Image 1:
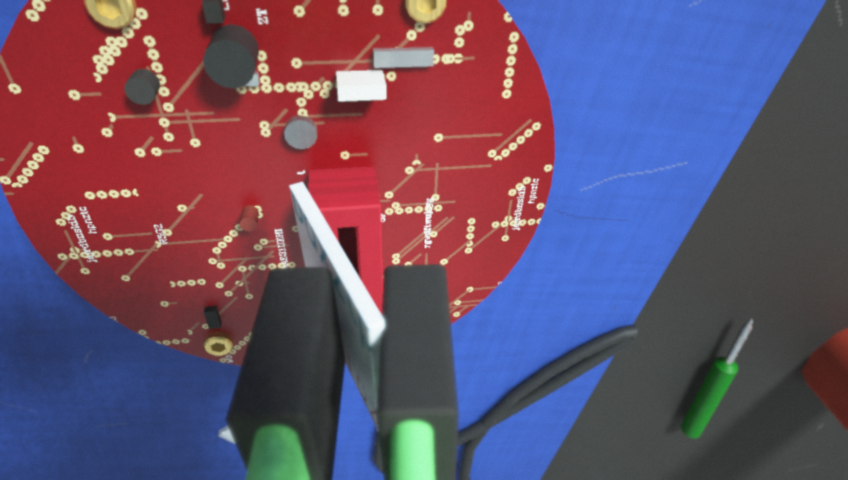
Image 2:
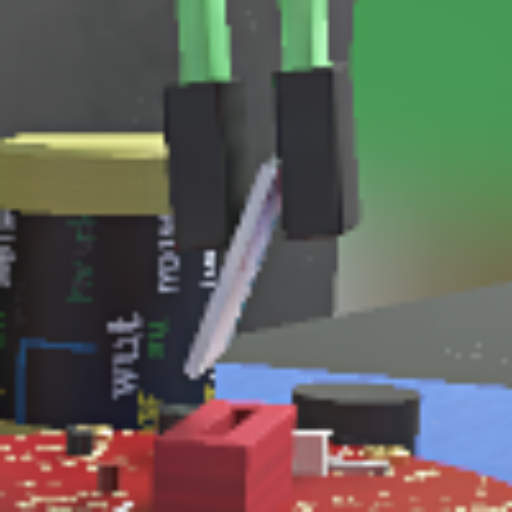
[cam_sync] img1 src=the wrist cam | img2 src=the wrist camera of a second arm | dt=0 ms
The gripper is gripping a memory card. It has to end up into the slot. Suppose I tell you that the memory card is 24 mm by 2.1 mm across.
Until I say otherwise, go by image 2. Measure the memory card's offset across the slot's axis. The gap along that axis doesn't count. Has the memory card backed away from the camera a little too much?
Yes
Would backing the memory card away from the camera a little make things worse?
Yes
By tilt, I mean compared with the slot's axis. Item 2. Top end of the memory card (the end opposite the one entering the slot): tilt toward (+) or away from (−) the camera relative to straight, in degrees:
6°
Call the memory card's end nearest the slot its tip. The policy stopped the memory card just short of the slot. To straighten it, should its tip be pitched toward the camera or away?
Its tip should be pitched toward the camera.
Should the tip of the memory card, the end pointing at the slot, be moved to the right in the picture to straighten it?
Yes
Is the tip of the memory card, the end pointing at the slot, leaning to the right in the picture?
No
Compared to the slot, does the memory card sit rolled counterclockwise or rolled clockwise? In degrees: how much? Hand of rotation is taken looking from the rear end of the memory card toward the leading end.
2 degrees counterclockwise
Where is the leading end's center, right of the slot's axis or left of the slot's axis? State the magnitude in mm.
3.7 mm left
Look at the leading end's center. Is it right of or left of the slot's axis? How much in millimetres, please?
3.7 mm left
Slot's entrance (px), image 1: (350, 279)
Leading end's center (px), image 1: (306, 240)
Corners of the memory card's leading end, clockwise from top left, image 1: (289, 184), (302, 181), (320, 286), (309, 290)
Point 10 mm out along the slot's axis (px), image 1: (353, 315)
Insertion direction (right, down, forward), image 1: [-0.16, -0.62, 0.77]
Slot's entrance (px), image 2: (228, 420)
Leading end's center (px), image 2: (205, 361)
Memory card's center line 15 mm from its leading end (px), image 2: (241, 267)
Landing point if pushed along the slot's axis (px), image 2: (203, 400)
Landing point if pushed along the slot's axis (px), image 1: (306, 219)
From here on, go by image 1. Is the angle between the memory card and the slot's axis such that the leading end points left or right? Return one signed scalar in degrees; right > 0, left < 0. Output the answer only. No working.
-18
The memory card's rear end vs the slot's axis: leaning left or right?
Right
